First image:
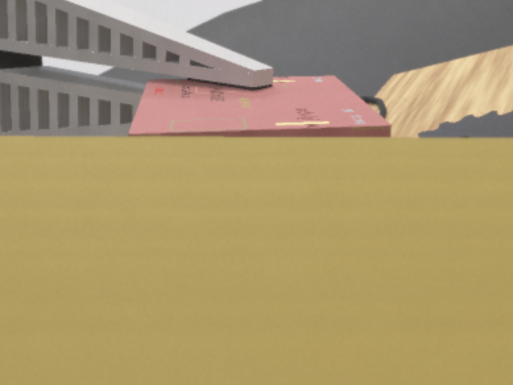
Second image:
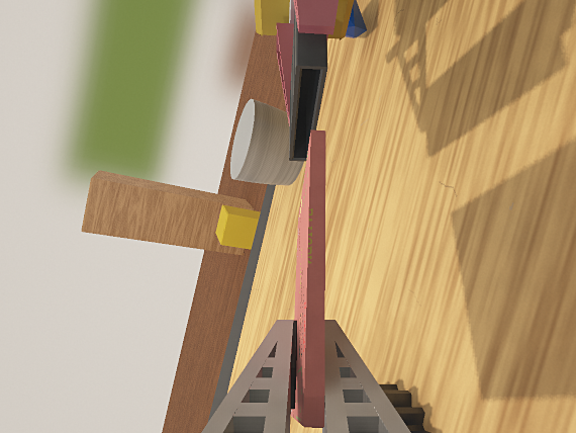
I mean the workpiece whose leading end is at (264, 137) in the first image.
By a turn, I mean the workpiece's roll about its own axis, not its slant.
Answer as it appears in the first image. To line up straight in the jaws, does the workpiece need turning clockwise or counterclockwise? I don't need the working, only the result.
clockwise
